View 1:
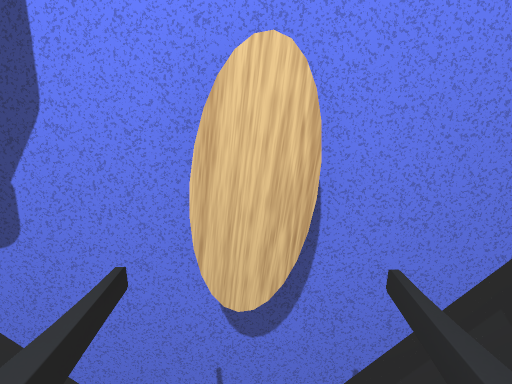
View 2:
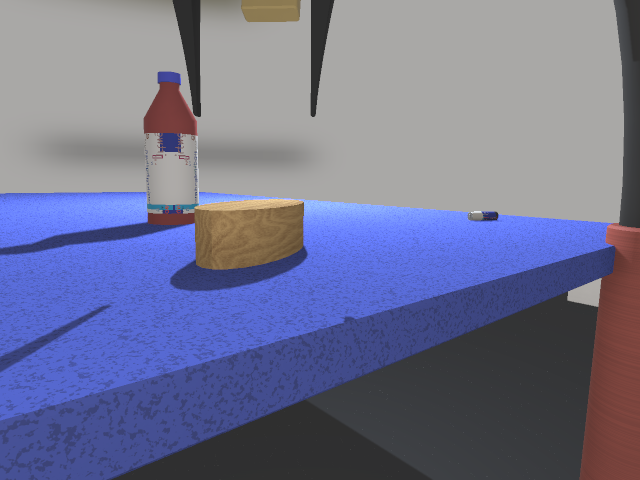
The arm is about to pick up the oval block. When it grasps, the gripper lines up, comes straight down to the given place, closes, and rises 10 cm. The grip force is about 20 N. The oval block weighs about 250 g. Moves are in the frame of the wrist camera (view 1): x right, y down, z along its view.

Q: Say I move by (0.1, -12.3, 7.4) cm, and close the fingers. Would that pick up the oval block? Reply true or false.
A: false

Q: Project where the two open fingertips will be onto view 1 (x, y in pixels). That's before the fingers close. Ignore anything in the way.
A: (180, 41) and (337, 41)

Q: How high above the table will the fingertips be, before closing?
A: 1.0 cm

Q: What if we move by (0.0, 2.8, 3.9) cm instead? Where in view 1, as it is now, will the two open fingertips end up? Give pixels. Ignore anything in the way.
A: (160, 311) and (353, 313)

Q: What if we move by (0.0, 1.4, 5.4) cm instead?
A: (168, 274) and (344, 275)
